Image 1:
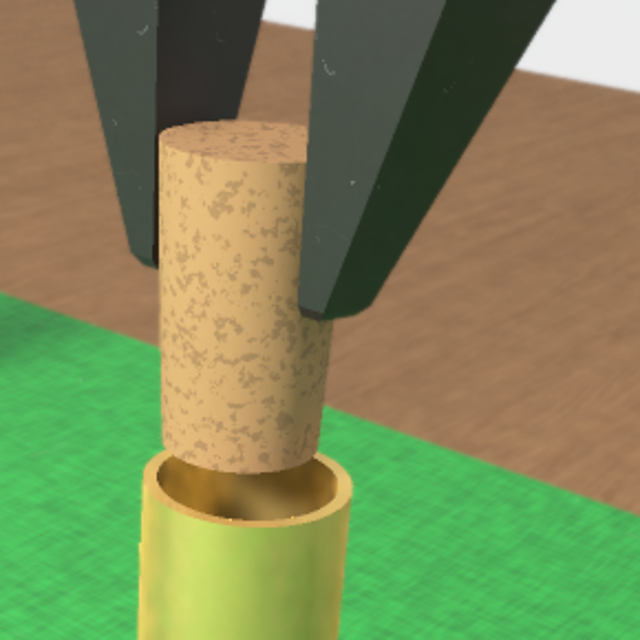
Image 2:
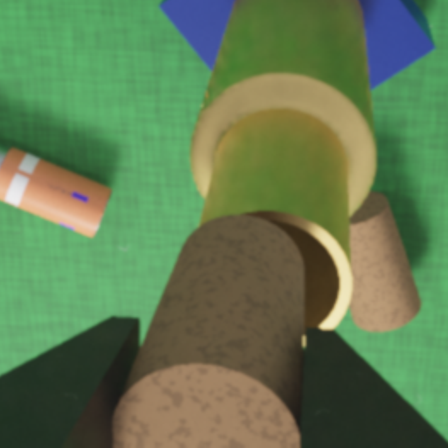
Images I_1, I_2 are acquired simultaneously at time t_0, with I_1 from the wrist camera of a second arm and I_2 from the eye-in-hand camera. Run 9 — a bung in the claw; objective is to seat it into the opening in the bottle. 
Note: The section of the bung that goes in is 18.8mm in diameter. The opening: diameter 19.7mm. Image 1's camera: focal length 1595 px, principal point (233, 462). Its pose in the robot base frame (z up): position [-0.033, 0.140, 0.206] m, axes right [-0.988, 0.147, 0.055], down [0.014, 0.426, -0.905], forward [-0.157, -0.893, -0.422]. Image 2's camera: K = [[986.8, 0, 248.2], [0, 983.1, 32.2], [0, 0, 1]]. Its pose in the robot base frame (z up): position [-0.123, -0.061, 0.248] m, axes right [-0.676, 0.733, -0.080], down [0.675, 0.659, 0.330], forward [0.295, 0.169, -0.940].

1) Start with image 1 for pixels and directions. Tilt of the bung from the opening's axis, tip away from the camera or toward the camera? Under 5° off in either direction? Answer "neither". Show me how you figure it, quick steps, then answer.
If it were straight, the bung would be seen about 66° from end-on
It's seen about 67° from end-on
Its back end leans 67 - 66 = 1° away from the camera, so its tip points toward the camera
So: neither

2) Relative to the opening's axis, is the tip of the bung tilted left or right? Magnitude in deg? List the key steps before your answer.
Tip at (240, 441)
30 mm back along its center line: (254, 172)
If it were straight, that would be at (256, 174)
The difference has a component of 2.3 px left
At about 9.75 px/mm, that's 2.3 / 9.75 = 0.2 mm
Its back end leans asin(0.2 / 30) = 0° that way
So: 0°

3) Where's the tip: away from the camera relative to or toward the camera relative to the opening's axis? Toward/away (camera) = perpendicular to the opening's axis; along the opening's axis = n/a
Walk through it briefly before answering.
Image 1: tip at (240, 441), opening at (247, 479)
Image 2: tip at (240, 271), opening at (269, 282)
Let g be the gap along the axis, d the offset away from image 1's camera, and s the offset to the right in image 1
s ≈ -1.1 mm
In image 1 it looks 4.1 mm out along the axis: 0.9 g + 0.43 d = 4.1
In image 2 it looks -1.1 mm out along the axis: 0.56 g - 0.62 d - 0.55 s = -1.1
Solving: g = 2.3 mm, d = 4.8 mm
So: Away

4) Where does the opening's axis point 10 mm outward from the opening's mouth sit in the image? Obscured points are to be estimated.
(253, 393)

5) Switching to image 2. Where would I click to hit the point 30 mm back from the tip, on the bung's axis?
(209, 423)

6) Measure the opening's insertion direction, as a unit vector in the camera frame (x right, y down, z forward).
[0.08, -0.33, 0.94]

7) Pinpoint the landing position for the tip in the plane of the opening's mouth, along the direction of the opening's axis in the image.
(242, 261)

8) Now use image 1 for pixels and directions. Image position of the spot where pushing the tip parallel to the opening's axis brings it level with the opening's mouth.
(239, 460)
